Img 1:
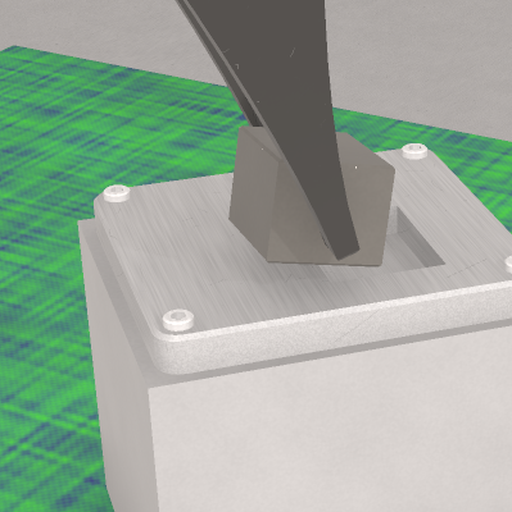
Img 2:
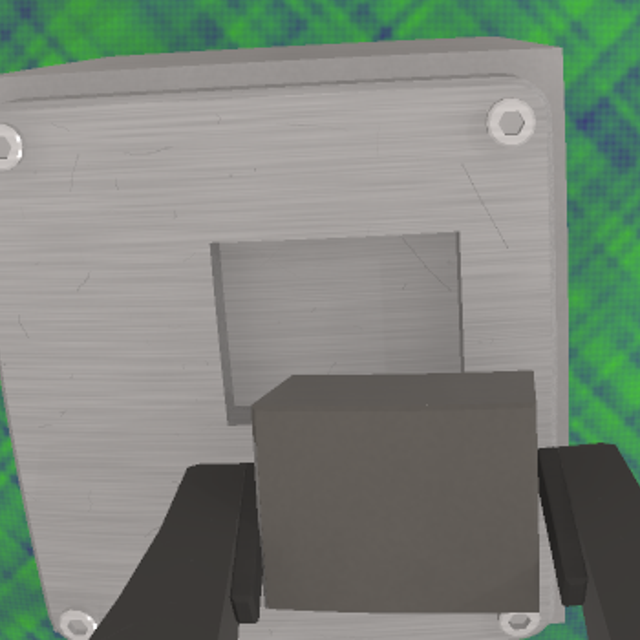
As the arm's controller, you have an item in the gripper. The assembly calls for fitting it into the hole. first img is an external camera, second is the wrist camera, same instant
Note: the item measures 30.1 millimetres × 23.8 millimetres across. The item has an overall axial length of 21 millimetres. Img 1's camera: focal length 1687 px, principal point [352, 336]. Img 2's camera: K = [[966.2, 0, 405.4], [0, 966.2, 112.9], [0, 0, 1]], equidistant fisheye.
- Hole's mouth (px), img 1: [365, 242]
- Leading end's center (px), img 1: [302, 244]
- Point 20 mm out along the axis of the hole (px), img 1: [363, 155]
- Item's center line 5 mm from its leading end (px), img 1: [305, 220]
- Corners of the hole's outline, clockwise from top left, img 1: [288, 221], [397, 205], [446, 264], [330, 283]
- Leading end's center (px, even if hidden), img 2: [415, 464]
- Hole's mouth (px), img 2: [339, 333]
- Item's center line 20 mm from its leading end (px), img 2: [395, 512]
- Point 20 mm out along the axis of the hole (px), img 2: [332, 392]
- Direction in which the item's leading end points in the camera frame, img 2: [0.11, 0.10, 0.99]
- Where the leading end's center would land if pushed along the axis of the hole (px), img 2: [413, 443]
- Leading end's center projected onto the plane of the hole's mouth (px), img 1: [303, 271]
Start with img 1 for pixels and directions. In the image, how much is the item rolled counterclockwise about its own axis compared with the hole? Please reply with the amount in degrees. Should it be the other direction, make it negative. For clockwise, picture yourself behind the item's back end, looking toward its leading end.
0.0
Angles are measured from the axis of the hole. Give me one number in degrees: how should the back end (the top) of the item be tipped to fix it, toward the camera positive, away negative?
+10.7°
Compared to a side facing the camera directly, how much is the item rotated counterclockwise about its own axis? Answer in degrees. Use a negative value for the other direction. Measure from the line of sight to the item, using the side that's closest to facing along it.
18.5
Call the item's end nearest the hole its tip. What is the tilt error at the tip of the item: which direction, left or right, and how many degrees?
Left, 8.9°
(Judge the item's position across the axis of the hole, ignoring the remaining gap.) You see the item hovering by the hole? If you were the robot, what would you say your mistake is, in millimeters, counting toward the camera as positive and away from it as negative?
+12.9 mm
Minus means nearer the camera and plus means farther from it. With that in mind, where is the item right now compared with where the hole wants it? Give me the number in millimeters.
-12.9 mm
